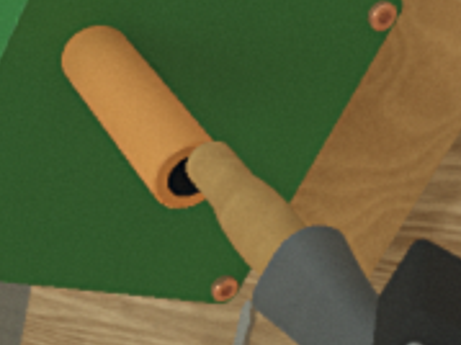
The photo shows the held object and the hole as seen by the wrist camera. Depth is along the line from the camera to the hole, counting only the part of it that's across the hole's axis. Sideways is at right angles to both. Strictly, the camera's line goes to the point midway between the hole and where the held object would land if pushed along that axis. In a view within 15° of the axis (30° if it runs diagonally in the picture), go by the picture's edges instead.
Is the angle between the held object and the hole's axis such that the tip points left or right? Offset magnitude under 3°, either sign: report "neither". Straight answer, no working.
neither

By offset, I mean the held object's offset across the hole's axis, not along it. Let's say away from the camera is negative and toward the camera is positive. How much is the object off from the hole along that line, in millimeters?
+3 mm

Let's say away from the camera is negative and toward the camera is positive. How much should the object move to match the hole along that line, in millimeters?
-3 mm
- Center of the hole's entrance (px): (190, 176)
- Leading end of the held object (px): (208, 161)
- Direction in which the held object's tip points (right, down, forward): [-0.57, -0.56, 0.61]
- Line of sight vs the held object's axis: 42.9°
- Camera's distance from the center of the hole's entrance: 16.7 cm
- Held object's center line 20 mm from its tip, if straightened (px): (269, 235)
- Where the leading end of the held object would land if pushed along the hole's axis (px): (200, 151)
